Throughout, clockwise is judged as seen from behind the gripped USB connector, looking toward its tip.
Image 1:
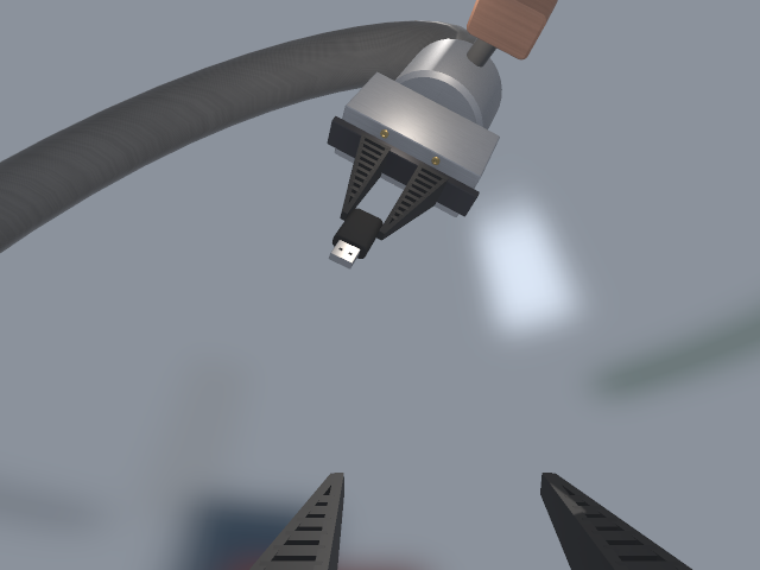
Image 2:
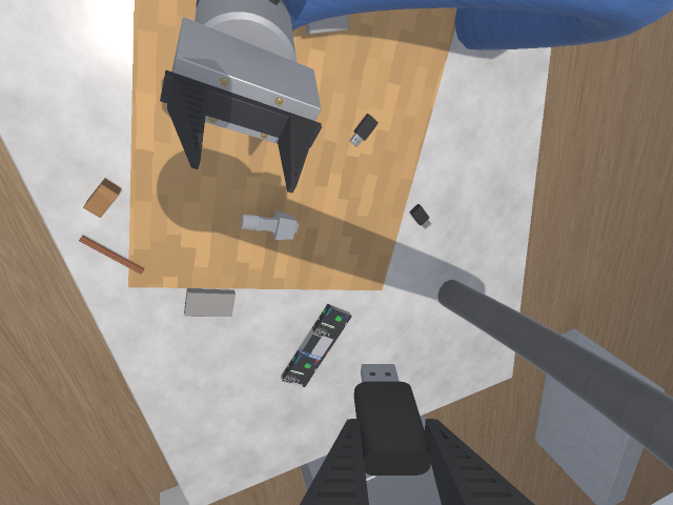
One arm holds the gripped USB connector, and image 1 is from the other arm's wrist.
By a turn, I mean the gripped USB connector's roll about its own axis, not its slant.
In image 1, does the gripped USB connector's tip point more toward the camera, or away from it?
Toward
